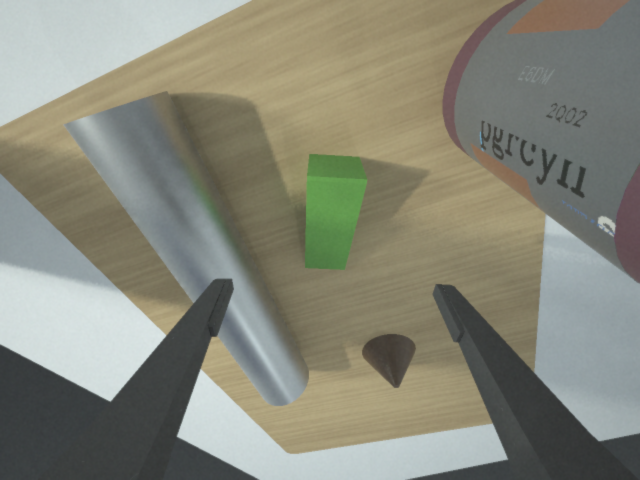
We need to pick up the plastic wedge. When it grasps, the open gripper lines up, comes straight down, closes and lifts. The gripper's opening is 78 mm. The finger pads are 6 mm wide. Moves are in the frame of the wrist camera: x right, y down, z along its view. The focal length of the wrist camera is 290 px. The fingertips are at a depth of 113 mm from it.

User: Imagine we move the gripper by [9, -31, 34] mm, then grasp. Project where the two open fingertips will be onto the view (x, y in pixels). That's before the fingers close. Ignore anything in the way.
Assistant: [272, 211] and [426, 216]

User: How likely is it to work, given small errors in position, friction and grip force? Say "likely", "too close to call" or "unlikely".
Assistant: too close to call

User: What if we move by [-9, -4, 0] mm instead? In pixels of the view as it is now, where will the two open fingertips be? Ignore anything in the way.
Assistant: [211, 272] and [411, 277]

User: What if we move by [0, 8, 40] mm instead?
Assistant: [256, 287] and [404, 290]
